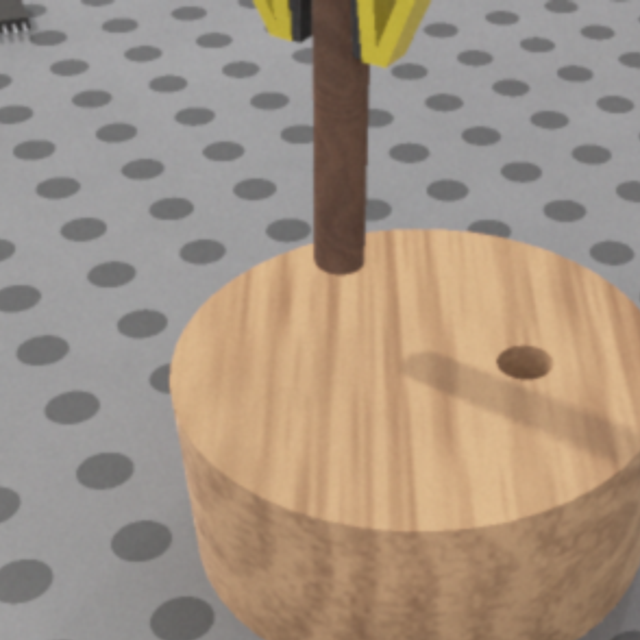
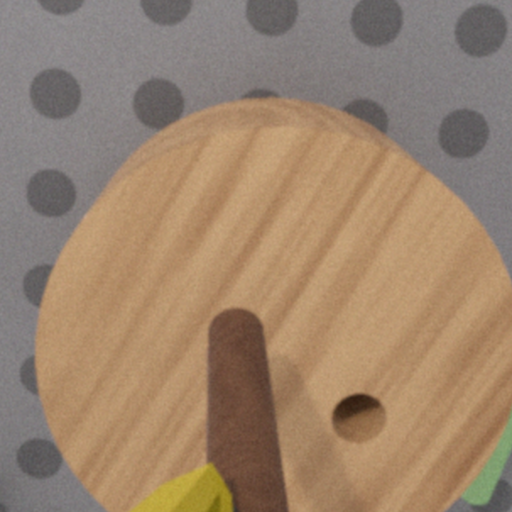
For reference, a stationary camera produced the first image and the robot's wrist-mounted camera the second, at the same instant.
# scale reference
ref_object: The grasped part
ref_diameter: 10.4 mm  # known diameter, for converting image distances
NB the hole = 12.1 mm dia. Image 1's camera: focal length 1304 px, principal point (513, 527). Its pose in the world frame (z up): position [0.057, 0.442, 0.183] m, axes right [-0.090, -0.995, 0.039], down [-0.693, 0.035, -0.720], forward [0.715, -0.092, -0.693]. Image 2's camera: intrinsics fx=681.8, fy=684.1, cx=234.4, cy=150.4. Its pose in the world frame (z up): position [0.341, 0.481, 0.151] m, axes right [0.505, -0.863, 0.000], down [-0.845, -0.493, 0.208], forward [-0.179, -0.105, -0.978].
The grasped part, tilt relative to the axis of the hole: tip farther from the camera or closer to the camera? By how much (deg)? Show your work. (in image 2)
If it were straight, the grasped part would be seen about 27° from end-on
It's seen about 31° from end-on
Its back end leans 31 - 27 = 4° farther from the camera, so its tip points closer to the camera
Answer: 4 deg closer
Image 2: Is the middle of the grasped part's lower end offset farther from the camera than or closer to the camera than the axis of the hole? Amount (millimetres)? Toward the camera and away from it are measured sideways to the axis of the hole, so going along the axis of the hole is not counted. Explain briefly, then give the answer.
Image 2: tip at (235, 333), hole at (358, 418)
Image 1: tip at (339, 260), hole at (525, 362)
Let g be the gap along the axis, d the offset away from image 2's camera, and s the offset to the right in image 2
s ≈ -21.2 mm
In image 2 it looks -19.4 mm out along the axis: 0.57 g + 0.82 d + 0.09 s = -19.4
In image 1 it looks 18.8 mm out along the axis: 0.8 g - 0.4 d + 0.45 s = 18.8
Solving: g = 18.4 mm, d = -34.1 mm
Answer: 34.1 mm closer
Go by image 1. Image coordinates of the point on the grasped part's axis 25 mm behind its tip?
(340, 151)
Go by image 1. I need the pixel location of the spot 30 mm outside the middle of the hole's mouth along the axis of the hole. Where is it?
(532, 238)
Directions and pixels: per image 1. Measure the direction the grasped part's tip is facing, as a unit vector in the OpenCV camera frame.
[-0.10, 0.69, 0.72]
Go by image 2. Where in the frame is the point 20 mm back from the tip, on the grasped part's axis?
(240, 401)
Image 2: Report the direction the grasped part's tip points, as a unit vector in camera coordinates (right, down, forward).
[-0.03, -0.27, 0.96]
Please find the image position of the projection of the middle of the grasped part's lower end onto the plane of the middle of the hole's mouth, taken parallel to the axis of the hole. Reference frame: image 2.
(235, 292)
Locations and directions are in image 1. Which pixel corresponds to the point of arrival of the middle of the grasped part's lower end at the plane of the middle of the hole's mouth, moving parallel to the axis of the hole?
(343, 333)
